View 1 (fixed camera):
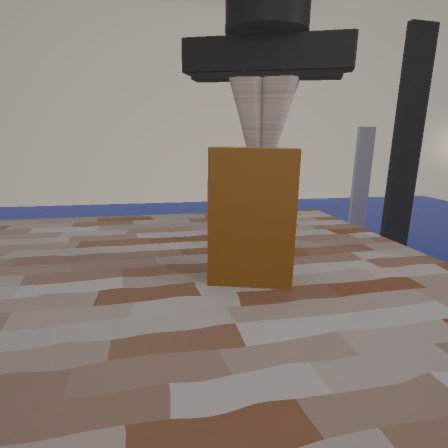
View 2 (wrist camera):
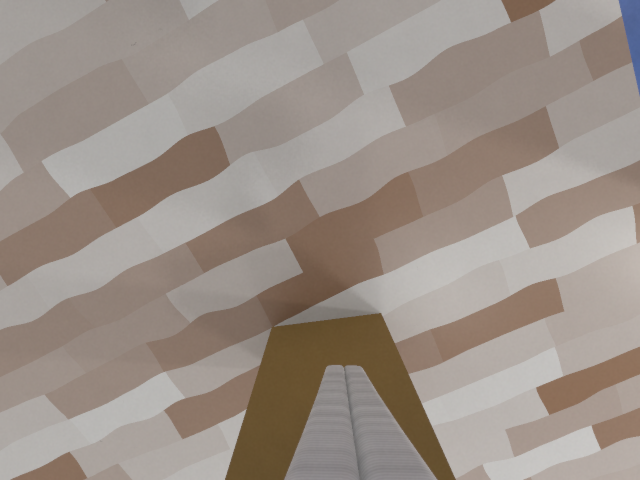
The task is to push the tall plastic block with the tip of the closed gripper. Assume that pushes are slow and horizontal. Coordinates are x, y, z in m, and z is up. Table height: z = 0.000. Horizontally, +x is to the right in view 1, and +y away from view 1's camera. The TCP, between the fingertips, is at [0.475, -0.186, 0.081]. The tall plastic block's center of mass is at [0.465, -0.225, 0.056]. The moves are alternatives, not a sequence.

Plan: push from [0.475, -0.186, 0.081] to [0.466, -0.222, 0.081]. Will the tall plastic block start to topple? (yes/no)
yes

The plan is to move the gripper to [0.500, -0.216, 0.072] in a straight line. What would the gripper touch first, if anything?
The tall plastic block

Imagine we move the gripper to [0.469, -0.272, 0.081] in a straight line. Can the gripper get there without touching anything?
No.
